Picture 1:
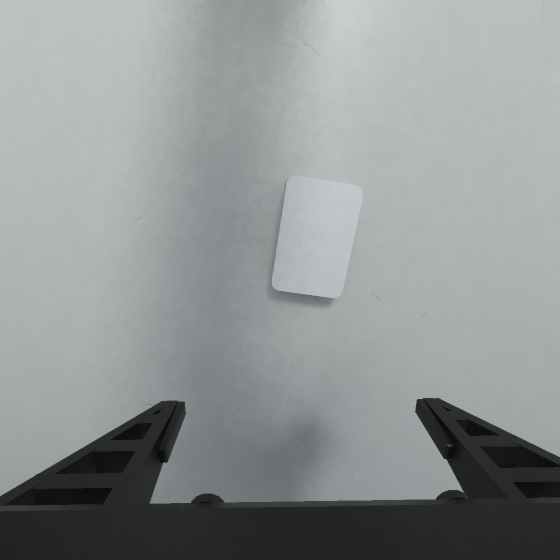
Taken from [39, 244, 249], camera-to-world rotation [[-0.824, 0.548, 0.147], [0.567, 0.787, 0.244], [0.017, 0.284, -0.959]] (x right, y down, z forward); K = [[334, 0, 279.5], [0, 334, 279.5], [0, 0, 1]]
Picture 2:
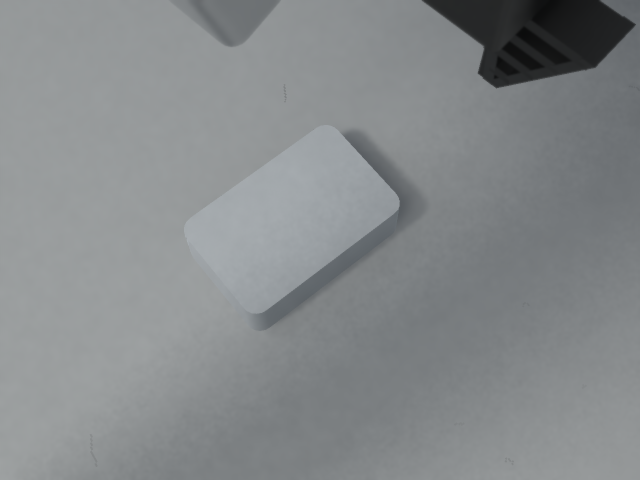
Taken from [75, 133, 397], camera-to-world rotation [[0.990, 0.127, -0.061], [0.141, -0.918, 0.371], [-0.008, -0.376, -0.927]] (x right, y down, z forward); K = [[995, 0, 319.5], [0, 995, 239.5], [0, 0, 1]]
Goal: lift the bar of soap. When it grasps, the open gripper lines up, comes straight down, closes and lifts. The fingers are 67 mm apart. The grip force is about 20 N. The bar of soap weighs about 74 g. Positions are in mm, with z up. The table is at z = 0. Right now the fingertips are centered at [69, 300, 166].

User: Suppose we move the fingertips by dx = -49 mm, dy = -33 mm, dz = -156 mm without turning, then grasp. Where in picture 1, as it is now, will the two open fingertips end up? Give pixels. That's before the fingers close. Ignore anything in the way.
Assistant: [268, 193] and [364, 193]

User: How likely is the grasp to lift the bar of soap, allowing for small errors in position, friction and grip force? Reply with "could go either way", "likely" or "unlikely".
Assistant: likely

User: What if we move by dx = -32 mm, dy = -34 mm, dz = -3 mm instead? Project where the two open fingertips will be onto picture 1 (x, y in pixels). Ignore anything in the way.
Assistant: [202, 246] and [458, 246]

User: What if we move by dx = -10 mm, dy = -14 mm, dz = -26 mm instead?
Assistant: [201, 316] and [392, 314]

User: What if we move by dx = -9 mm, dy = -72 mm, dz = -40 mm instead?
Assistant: [103, 175] and [294, 175]

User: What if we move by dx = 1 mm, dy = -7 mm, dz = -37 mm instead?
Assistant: [197, 334] and [367, 333]
